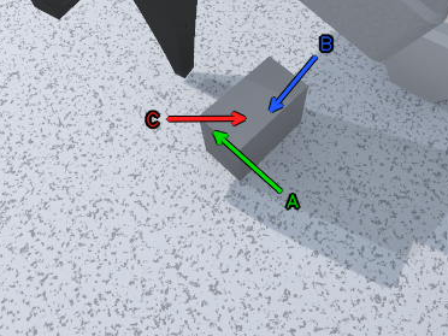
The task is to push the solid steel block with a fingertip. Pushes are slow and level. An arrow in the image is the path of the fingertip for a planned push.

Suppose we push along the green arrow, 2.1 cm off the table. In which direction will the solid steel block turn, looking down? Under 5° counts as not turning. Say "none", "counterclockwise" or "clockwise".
clockwise
